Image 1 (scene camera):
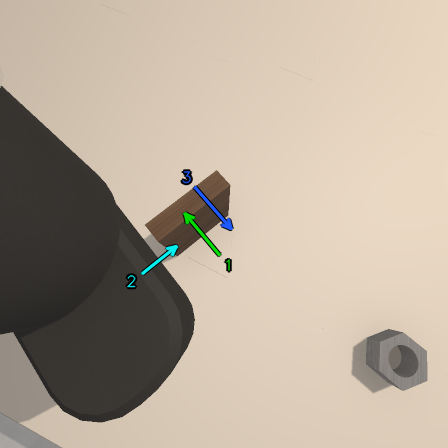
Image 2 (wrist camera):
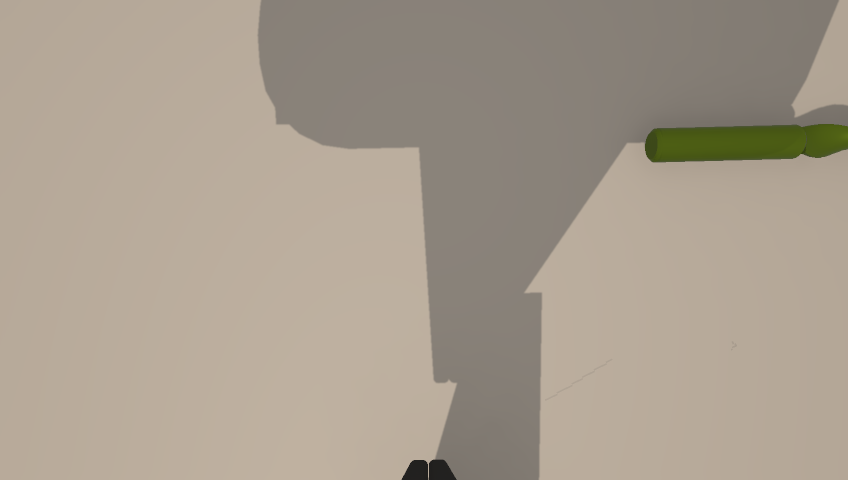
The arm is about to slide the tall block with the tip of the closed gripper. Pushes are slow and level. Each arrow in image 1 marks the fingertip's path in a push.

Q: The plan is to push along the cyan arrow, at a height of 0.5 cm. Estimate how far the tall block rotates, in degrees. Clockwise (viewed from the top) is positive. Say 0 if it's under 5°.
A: 0
